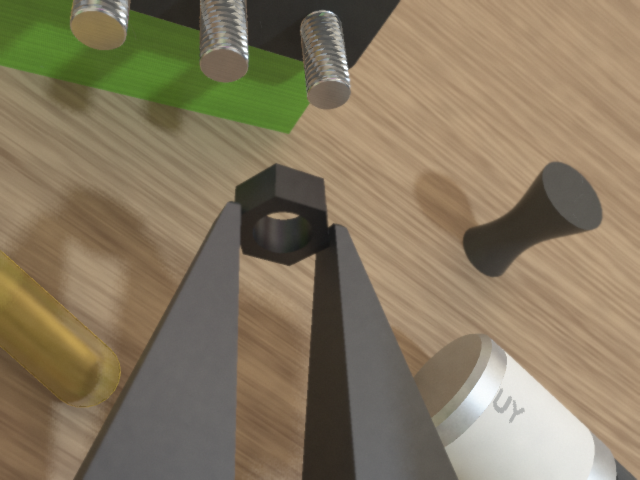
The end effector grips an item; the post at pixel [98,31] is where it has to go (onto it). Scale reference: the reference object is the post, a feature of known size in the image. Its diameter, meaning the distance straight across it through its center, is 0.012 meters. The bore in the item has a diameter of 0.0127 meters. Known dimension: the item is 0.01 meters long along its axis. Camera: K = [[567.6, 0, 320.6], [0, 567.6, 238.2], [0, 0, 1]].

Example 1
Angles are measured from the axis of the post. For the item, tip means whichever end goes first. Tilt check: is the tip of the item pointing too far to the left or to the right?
right

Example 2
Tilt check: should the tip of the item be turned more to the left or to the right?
left

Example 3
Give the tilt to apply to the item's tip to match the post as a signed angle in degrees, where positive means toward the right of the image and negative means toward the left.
-5°

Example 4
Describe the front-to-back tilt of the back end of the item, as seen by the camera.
Leaning toward the camera

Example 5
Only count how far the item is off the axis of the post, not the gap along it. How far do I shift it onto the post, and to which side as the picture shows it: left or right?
40 mm to the left

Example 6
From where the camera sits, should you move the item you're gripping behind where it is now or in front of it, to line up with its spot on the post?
In front

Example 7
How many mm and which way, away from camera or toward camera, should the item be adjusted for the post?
11 mm toward the camera.

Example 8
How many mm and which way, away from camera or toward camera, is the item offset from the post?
11 mm away from the camera.
